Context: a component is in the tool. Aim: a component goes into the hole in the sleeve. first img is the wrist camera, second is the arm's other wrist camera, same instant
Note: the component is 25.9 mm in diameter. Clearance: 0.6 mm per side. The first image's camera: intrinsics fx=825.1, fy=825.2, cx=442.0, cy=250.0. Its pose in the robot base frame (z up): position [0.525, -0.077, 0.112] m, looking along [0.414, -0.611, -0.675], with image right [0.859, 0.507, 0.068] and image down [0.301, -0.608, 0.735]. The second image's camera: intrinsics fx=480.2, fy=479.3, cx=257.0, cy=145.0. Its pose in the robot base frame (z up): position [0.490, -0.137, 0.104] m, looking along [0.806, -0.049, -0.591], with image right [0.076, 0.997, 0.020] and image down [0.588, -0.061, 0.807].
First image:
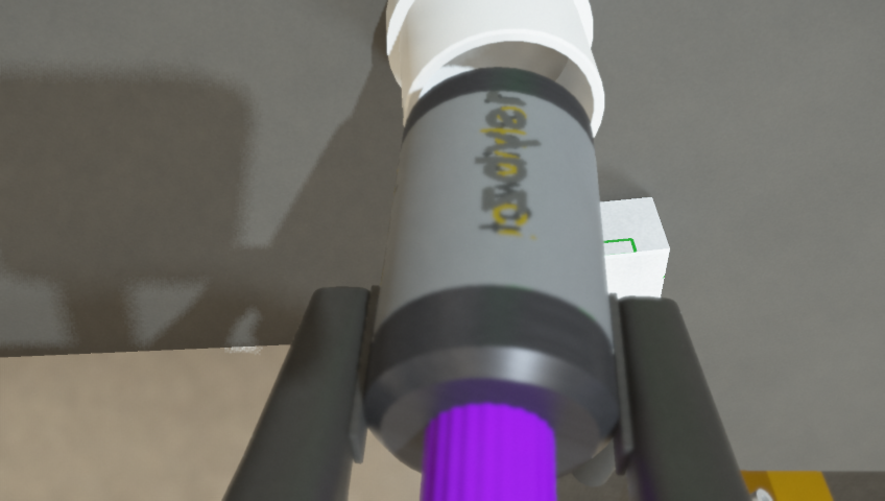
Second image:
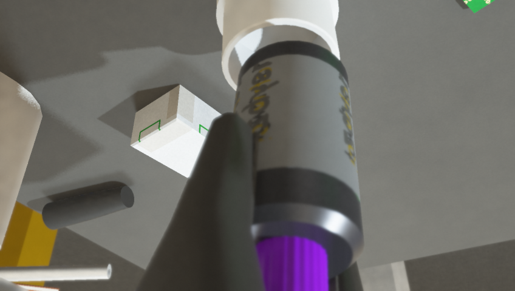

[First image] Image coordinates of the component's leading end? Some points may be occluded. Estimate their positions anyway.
(497, 136)

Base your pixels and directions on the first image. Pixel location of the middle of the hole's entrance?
(504, 118)

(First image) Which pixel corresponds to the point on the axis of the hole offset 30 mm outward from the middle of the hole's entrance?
(532, 269)

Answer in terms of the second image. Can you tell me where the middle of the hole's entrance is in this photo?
(280, 66)

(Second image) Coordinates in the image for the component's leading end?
(292, 80)

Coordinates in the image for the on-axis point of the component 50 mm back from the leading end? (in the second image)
(288, 273)

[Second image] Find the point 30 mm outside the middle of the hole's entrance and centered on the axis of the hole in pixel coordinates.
(287, 163)

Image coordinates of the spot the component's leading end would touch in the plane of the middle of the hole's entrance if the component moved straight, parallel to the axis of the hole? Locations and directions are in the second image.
(290, 53)

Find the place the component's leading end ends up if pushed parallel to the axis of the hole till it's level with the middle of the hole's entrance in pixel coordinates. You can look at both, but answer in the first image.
(490, 95)

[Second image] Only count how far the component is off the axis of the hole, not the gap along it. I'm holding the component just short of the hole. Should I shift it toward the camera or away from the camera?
I should shift it away from the camera.

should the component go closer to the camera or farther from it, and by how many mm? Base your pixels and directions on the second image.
farther from the camera, 4.1 mm

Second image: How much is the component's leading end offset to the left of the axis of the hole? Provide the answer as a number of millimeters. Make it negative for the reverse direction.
-2.7

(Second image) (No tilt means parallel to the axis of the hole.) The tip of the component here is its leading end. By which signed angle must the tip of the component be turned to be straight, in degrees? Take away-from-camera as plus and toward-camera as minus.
-6°

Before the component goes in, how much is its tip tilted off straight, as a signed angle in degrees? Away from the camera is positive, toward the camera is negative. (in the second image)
+6°

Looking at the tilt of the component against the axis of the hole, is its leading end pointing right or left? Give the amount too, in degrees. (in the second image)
right, 4 degrees
